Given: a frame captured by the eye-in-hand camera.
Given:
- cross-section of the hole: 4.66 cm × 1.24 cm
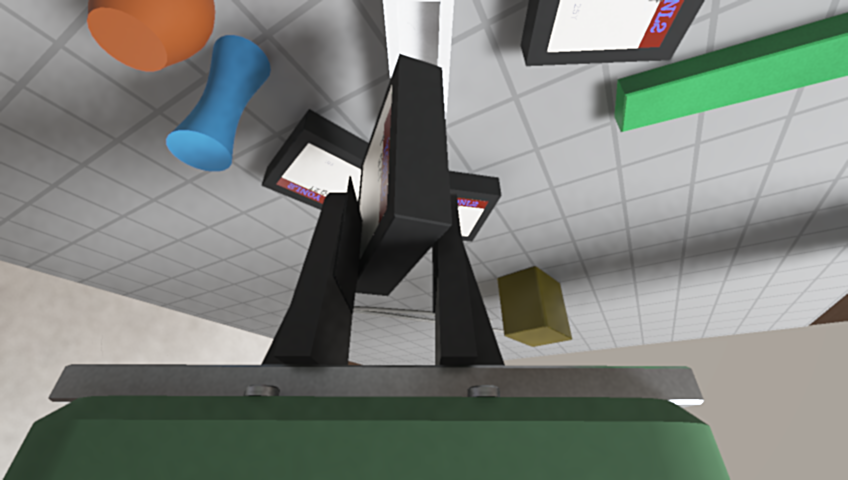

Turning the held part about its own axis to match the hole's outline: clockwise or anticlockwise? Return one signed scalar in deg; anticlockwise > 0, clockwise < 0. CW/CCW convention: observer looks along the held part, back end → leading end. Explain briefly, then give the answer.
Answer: Across its leading end, its midline runs from (376, 117) to (413, 127)
Matched to the hole, that would run from (376, 122) to (414, 122)
So it's rolled about 21° clockwise
Final answer: 21
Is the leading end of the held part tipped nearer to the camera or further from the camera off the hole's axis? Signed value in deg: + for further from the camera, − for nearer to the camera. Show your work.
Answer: If it were straight, the held part would be seen about 41° from end-on
It's seen about 44° from end-on
Its back end leans 44 - 41 = 3° further from the camera, so its leading end points nearer to the camera
Final answer: -3
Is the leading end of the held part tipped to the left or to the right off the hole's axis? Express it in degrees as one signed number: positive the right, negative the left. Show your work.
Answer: Leading end at (395, 122)
30 mm back along its center line: (392, 204)
If it were straight, that would be at (390, 200)
The difference has a component of 2.0 px to the right
At about 3.79 px/mm, that's 2.0 / 3.79 = 0.5 mm
Its back end leans asin(0.5 / 30) = 1° that way, so its leading end points to the left
Final answer: -1
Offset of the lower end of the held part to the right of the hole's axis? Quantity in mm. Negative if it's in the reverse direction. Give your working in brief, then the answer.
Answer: Leading end at (395, 122), hole at (419, 76)
Gap along the axis ≈ 19.7 mm
Pushed straight in, it lands at (398, 82)
Its miss has a component of 21.1 px to the left
Scale that way ≈ 2.99 px/mm
Offset = 21.1 / 2.99 = 7.1 mm
Final answer: -7.1
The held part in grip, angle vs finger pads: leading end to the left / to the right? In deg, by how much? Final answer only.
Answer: Left, 1°
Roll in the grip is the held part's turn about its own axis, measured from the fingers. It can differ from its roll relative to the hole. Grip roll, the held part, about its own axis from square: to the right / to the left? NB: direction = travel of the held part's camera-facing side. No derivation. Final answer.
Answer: Right
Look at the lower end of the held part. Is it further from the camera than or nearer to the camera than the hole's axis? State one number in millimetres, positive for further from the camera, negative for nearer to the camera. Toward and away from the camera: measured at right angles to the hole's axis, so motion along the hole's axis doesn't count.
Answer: 2.9
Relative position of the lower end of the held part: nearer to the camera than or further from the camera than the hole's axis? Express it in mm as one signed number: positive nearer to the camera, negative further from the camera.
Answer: -2.9
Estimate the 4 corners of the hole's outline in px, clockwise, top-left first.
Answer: (396, 0), (440, 0), (436, 130), (404, 130)
